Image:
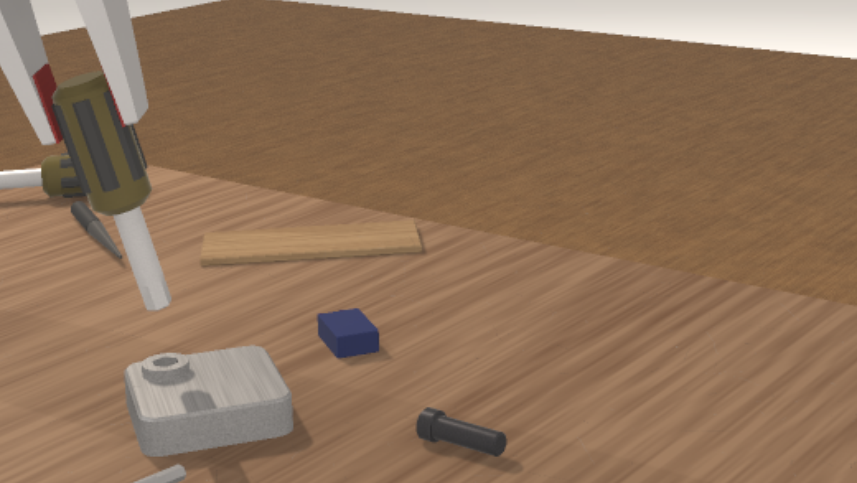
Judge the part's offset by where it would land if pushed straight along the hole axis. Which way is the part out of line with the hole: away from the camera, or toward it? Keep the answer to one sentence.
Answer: It is out of line away from the camera.

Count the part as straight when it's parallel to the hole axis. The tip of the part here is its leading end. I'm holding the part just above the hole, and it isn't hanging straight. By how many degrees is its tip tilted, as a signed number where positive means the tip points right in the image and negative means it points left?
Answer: 14°

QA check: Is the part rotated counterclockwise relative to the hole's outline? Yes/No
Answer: No

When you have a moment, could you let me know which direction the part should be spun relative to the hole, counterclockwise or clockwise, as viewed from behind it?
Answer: Counterclockwise
